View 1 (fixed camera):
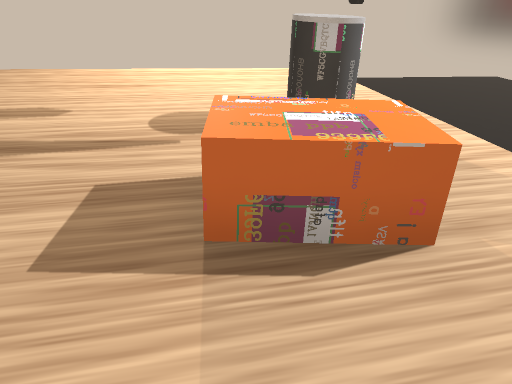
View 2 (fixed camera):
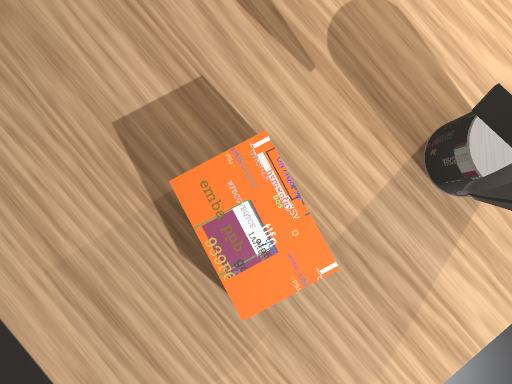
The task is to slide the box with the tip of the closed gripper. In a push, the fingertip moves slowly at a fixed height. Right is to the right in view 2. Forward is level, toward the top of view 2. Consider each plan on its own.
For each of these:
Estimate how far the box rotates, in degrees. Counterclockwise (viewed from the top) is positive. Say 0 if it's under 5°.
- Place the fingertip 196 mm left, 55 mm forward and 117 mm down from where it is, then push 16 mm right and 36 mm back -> 0
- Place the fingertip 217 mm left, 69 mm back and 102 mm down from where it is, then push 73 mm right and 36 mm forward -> 28
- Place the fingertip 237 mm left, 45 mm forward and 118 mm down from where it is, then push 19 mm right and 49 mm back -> 15
